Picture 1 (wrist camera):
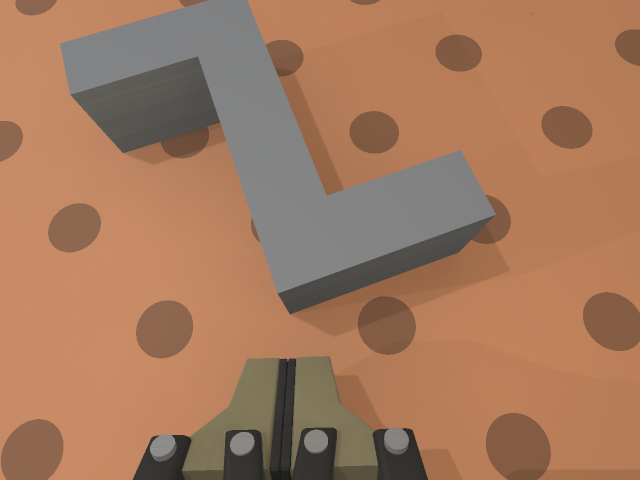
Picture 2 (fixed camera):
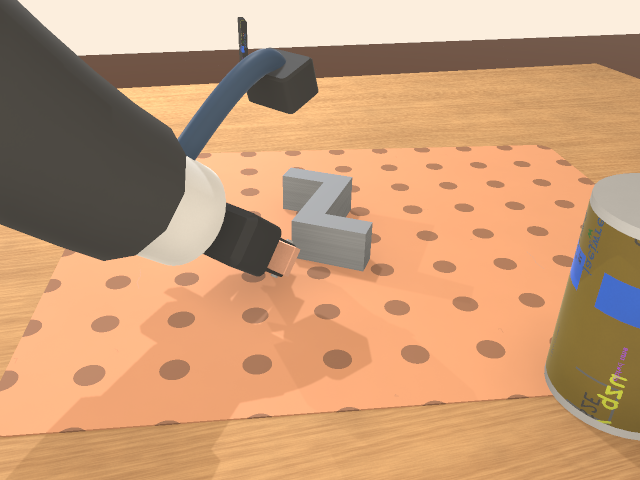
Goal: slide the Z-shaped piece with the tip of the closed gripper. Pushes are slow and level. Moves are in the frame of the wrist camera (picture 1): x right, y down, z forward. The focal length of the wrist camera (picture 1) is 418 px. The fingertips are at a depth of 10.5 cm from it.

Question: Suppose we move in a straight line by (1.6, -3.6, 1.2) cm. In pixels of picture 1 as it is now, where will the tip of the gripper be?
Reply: (352, 240)

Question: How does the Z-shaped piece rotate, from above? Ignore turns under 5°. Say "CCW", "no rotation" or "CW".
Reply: CCW

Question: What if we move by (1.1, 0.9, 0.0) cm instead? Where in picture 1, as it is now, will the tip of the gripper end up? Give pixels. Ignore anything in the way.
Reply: (333, 420)

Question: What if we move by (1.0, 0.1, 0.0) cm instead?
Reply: (329, 387)

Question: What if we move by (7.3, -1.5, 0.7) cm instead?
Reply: (563, 319)

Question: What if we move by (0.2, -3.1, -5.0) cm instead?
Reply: (281, 281)
